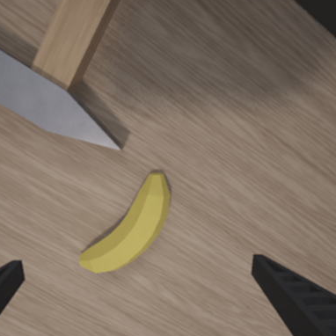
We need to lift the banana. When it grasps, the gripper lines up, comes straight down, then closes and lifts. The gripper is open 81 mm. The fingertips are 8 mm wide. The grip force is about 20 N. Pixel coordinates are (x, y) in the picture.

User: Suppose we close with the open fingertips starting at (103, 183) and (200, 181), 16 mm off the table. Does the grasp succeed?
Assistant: No
